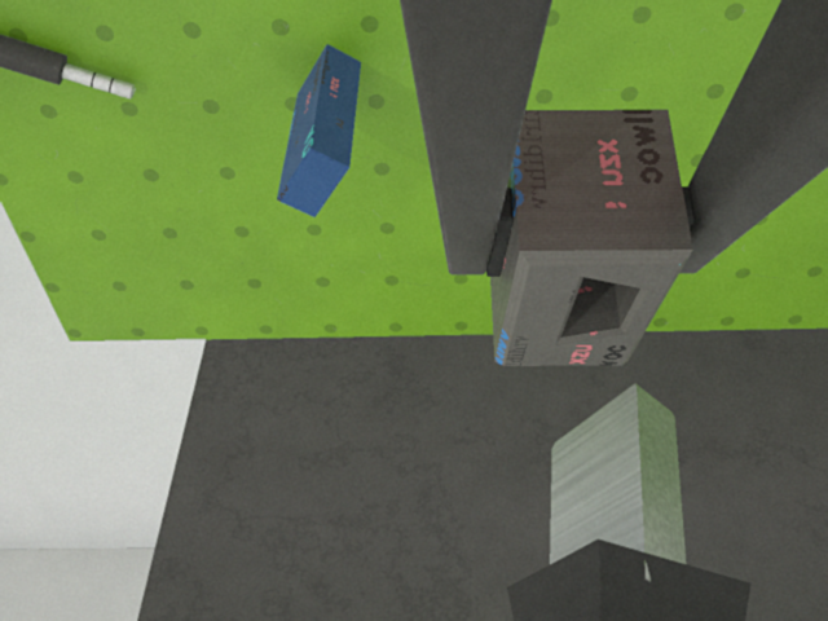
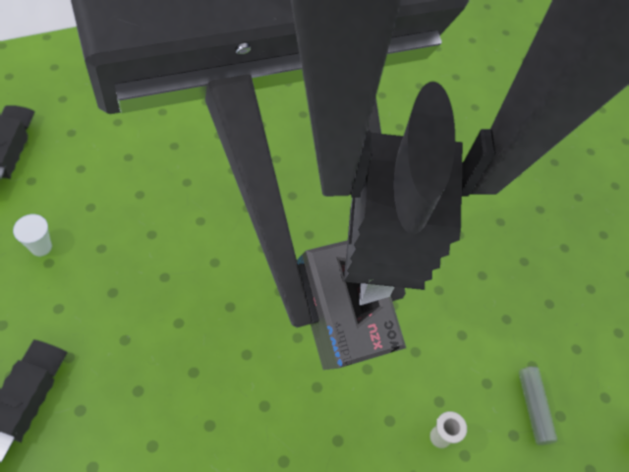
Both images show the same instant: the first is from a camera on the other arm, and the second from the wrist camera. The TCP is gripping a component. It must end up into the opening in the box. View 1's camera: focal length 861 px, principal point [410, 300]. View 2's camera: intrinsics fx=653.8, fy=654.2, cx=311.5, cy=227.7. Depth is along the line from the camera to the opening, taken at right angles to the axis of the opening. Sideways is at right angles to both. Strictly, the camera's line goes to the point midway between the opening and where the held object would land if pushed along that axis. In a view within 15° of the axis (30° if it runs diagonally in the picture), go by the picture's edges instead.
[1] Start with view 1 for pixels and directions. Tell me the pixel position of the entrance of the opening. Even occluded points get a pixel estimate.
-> [601, 313]
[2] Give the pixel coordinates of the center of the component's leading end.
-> [617, 423]
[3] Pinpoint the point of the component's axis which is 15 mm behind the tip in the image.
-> [620, 524]
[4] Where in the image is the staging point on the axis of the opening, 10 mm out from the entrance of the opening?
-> [608, 374]
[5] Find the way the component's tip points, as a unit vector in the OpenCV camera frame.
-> [0.11, -0.80, 0.59]
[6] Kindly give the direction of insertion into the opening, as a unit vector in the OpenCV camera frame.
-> [-0.01, -0.89, 0.45]
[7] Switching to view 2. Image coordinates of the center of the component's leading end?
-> [376, 273]
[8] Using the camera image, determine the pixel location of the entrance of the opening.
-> [361, 288]
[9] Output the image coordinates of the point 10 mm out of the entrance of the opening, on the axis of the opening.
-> [370, 283]
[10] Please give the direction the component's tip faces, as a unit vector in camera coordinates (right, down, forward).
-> [-0.03, 0.36, 0.93]
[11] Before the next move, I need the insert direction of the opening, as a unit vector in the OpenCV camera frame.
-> [-0.20, 0.23, 0.95]
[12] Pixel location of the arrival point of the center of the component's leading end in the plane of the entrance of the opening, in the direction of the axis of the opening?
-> [359, 282]
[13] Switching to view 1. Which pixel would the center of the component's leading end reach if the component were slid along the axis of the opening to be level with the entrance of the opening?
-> [603, 307]
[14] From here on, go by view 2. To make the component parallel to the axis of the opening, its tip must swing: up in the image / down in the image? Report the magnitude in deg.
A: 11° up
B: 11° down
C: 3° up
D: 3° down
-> A
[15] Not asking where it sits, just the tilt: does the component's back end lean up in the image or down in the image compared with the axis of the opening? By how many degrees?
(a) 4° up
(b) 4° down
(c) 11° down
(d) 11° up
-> d
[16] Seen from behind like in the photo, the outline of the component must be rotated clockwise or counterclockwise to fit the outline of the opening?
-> counterclockwise
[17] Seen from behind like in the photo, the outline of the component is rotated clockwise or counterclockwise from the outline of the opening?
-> clockwise
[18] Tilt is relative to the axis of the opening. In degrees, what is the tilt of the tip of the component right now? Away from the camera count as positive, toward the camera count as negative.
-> +5°
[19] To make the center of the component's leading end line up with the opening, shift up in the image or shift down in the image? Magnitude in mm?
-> 2.0 mm down
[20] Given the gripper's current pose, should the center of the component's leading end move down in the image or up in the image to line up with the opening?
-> Down
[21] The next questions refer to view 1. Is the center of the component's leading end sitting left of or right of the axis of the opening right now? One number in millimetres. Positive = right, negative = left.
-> 0.4
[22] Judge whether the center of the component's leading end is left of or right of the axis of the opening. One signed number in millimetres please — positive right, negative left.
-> 0.4
